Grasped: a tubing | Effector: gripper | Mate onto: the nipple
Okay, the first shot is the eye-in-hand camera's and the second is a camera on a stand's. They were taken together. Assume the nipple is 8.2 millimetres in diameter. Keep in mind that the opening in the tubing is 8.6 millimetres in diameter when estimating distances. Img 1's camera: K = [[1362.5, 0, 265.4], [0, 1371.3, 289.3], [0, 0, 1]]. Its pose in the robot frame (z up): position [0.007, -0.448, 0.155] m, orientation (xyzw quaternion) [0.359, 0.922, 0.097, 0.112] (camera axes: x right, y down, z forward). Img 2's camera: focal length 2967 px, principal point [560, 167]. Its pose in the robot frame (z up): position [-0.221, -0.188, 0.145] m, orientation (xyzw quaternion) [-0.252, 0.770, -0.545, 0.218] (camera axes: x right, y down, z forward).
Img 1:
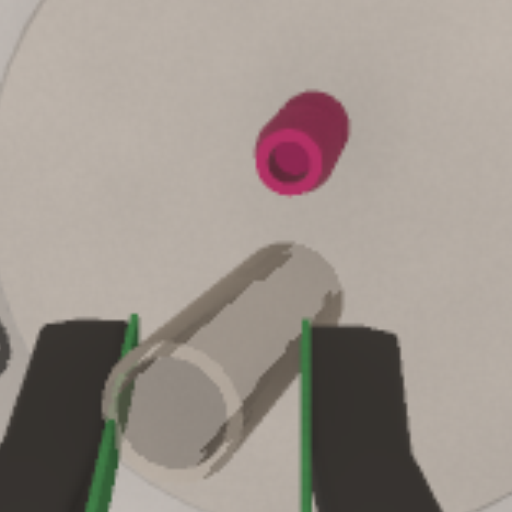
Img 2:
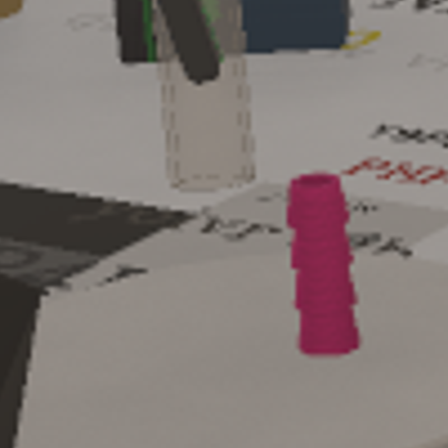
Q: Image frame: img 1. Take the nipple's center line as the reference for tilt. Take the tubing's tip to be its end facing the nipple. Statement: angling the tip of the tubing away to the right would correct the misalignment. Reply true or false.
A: false

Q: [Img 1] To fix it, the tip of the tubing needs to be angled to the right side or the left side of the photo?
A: It needs to be angled to the left side.

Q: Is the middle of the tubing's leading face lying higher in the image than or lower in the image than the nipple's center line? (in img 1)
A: Lower

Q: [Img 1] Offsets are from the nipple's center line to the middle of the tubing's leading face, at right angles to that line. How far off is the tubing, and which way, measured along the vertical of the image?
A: 12.8 mm toward the bottom

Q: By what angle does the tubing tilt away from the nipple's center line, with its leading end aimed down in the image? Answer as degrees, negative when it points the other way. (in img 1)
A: 1
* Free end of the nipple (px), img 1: [289, 162]
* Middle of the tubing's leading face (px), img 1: [289, 296]
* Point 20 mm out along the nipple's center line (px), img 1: [259, 205]
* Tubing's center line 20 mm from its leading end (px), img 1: [229, 356]
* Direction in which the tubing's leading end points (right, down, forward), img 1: [0.26, -0.24, 0.93]
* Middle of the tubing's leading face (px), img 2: [212, 182]
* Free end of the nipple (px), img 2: [314, 180]
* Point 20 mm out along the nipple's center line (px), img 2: [300, 29]
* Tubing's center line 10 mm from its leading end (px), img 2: [205, 104]
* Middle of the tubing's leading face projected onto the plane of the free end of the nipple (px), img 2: [213, 191]
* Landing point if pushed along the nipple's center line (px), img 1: [290, 293]

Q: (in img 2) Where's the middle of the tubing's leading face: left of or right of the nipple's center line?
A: Left

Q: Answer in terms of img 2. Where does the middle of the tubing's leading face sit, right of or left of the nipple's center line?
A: Left
